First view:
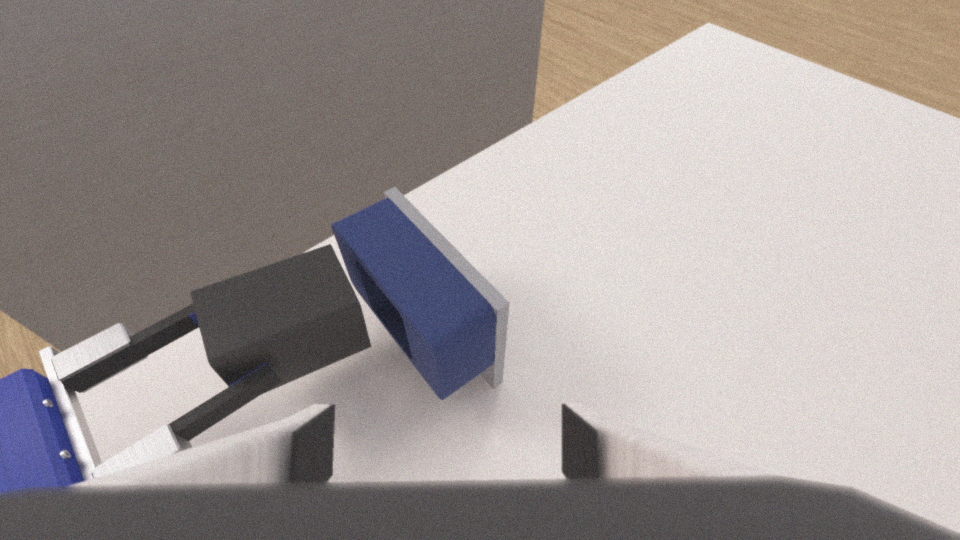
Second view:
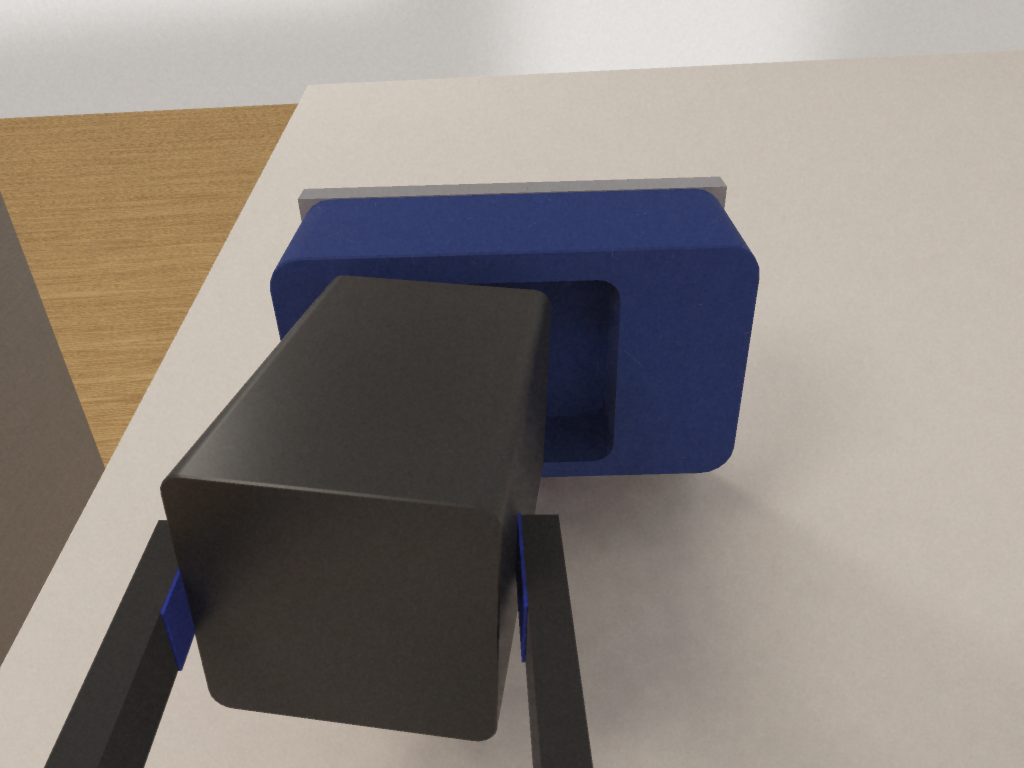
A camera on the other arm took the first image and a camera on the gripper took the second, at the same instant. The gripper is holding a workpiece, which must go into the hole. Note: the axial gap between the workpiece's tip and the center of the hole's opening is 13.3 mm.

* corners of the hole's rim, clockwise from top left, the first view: [354, 256], [402, 316], [413, 362], [370, 307]
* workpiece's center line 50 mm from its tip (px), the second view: [390, 499]
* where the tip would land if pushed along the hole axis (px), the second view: [443, 355]

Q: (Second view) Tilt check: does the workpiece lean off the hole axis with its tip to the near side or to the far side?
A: far side
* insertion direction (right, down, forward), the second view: [-0.01, -0.54, 0.84]

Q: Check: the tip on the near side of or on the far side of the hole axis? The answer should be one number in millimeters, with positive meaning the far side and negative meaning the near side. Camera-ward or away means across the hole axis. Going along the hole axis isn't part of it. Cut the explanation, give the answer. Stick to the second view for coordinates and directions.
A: -7

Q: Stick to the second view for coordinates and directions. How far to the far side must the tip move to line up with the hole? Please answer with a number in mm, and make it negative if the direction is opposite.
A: 7
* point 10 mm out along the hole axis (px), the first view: [371, 318]
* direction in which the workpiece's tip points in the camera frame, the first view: [0.86, -0.36, 0.36]

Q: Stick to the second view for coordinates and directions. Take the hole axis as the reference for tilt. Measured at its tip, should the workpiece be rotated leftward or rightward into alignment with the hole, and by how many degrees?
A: Leftward, 8°

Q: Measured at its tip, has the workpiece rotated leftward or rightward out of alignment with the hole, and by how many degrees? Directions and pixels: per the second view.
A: Rightward, 8°

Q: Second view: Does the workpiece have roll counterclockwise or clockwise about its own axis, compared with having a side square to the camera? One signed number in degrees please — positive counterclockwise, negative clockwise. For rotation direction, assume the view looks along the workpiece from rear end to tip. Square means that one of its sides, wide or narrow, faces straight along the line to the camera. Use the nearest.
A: 21
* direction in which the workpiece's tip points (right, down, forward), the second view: [0.13, -0.50, 0.86]
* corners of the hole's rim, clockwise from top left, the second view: [393, 286], [621, 279], [612, 460], [414, 466]
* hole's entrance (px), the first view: [384, 311]

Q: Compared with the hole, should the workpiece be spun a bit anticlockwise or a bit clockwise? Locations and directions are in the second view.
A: anticlockwise

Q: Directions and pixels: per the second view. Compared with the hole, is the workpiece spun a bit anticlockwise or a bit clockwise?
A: clockwise
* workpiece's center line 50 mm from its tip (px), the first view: [274, 326]
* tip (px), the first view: [351, 296]
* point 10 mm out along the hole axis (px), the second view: [510, 399]
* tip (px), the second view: [440, 381]
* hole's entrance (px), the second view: [510, 379]
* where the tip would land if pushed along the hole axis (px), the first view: [369, 286]

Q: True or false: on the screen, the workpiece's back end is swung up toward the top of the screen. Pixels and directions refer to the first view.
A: True

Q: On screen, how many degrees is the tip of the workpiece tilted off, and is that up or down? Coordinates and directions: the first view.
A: 8°, down
